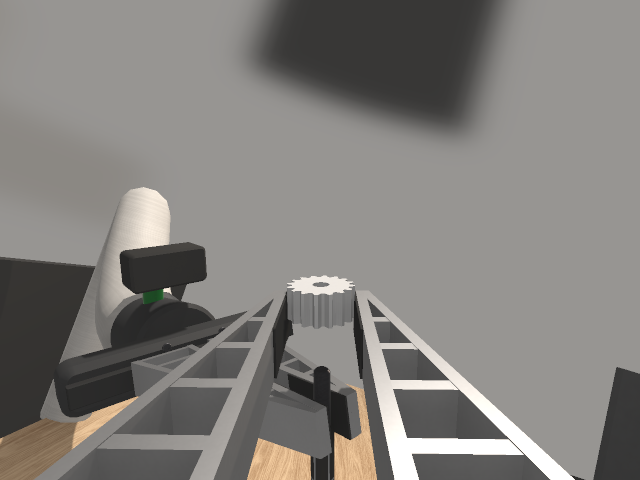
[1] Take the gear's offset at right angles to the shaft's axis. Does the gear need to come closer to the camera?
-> Yes.
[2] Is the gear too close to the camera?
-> No.
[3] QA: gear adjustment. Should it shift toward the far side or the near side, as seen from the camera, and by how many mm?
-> Near side, 10.9 mm
